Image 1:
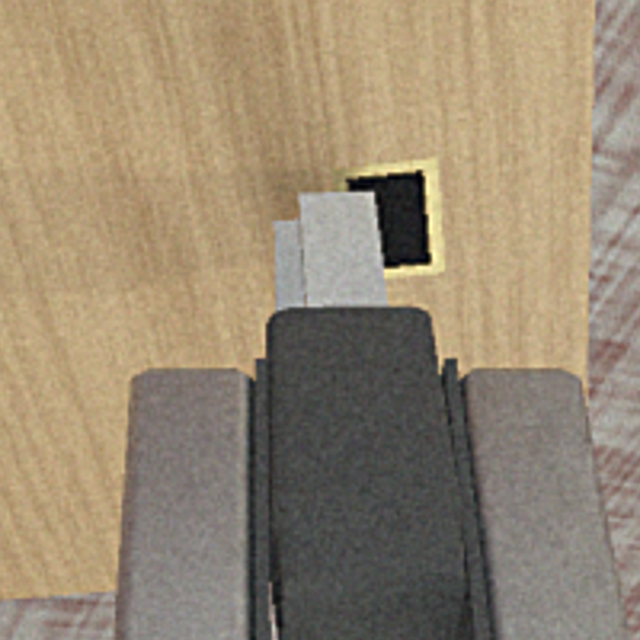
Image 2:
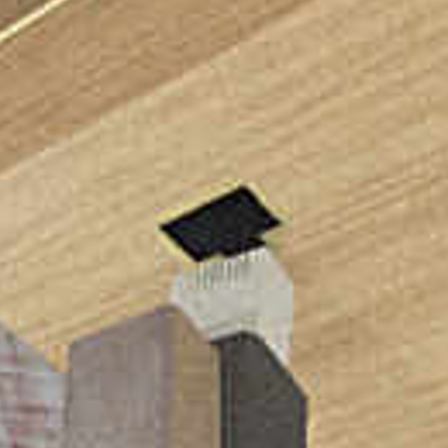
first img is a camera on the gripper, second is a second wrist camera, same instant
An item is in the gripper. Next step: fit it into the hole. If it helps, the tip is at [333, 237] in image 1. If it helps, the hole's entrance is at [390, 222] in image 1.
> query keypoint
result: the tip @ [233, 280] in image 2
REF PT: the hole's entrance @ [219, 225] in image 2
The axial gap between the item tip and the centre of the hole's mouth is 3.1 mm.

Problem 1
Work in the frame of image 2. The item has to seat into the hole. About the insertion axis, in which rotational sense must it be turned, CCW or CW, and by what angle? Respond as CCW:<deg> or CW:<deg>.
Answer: CCW:8
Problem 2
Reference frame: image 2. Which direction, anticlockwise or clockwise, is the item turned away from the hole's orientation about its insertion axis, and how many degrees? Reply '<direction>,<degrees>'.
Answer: clockwise,8
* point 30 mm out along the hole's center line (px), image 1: [420, 483]
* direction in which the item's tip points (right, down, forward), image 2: [0.10, -0.74, 0.67]
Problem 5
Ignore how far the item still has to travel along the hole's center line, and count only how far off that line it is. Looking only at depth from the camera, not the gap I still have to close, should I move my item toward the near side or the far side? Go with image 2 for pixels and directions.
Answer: Toward the near side.
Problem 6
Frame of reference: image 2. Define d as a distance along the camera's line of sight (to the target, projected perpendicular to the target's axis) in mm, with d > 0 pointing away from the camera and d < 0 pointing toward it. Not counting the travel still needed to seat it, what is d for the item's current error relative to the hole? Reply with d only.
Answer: 5.0
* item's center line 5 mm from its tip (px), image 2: [229, 313]
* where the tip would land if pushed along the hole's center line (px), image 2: [236, 259]
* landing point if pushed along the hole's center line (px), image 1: [331, 214]
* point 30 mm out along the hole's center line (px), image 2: [186, 446]
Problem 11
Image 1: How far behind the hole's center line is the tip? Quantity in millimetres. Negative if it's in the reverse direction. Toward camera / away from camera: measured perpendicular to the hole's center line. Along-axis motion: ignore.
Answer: -1.6
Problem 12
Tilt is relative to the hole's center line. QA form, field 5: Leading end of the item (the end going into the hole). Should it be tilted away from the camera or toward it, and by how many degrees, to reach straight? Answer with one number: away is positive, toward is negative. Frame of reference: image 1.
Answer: 2°
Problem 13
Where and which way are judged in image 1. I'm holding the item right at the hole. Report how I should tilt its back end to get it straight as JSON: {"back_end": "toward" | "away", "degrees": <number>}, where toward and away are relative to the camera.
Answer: {"back_end": "toward", "degrees": 2}
